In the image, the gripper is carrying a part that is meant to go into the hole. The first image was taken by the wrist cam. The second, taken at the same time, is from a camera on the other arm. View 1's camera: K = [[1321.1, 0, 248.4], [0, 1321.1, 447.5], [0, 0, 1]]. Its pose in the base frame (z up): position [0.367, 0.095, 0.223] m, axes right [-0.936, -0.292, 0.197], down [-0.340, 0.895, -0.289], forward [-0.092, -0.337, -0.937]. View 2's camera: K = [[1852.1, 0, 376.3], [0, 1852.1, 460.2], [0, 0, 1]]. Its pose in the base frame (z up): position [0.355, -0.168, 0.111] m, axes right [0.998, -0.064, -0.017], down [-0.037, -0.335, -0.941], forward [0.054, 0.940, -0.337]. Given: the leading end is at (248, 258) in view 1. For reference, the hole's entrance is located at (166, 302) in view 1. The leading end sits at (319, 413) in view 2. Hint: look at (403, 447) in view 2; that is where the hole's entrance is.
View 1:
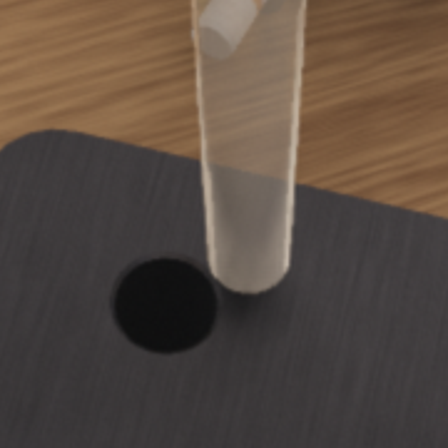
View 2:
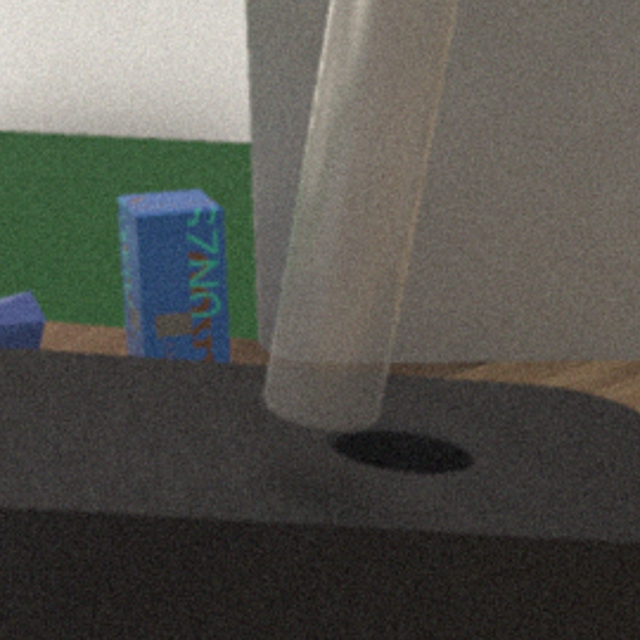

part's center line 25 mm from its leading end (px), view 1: (248, 166)
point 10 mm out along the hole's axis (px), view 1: (167, 271)
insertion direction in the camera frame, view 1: [-0.07, 0.32, 0.94]
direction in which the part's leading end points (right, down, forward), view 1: [0.00, 0.33, 0.94]
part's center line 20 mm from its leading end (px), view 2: (355, 217)
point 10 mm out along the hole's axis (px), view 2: (415, 356)
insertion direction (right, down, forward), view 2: [-0.11, 0.94, 0.32]
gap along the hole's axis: 5.3 mm
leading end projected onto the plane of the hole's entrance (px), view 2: (314, 463)
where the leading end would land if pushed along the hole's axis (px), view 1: (246, 275)

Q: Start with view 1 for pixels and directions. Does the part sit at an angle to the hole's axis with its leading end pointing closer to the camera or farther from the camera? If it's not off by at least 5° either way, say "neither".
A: neither

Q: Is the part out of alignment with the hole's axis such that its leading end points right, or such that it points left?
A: right

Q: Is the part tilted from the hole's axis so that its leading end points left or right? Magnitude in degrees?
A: 4° right

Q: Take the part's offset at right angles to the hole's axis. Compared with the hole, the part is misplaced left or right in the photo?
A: Right

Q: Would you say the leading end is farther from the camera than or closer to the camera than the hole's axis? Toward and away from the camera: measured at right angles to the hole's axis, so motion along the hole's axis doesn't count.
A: farther

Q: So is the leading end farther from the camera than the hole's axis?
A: yes

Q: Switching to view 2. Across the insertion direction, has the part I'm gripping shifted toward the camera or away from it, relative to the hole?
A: It has shifted toward the camera.

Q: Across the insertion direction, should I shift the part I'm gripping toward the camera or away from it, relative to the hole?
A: I should shift it away from the camera.
